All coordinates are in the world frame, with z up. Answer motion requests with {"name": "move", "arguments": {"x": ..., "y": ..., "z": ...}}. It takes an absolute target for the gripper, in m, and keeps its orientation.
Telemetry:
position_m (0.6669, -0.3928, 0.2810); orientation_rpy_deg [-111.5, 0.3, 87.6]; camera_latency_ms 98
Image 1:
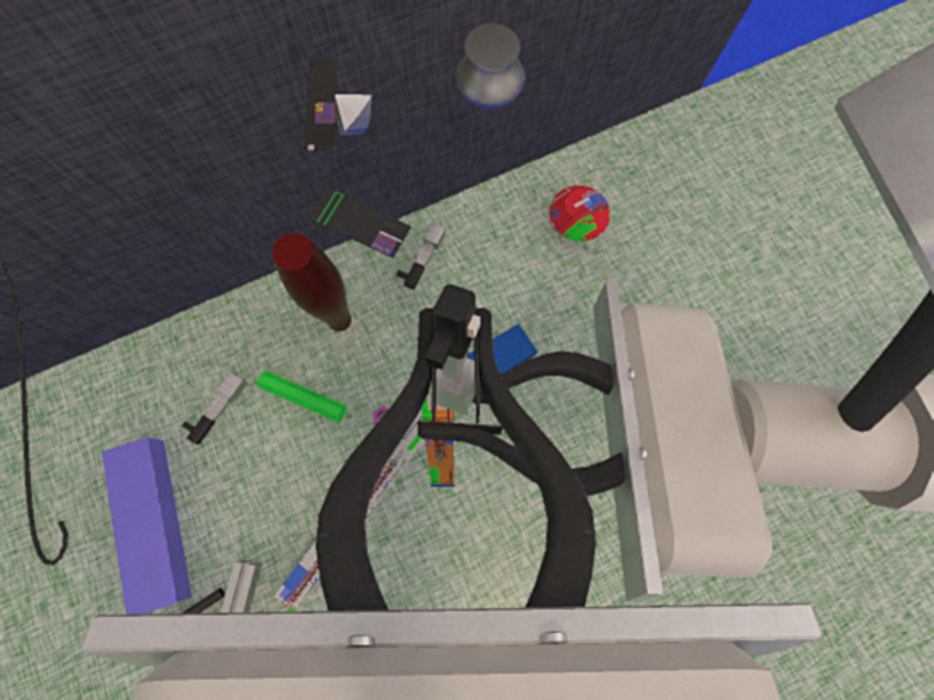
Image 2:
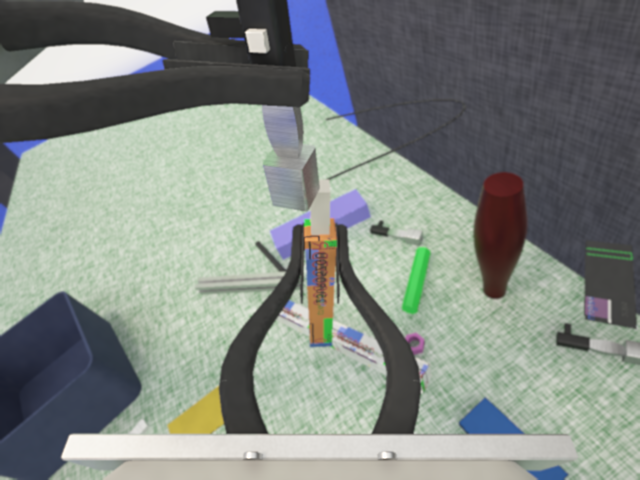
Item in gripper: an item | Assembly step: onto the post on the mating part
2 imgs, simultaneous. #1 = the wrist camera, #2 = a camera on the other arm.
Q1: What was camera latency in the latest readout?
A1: 98 ms

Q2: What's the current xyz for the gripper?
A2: (0.6669, -0.3928, 0.2810)
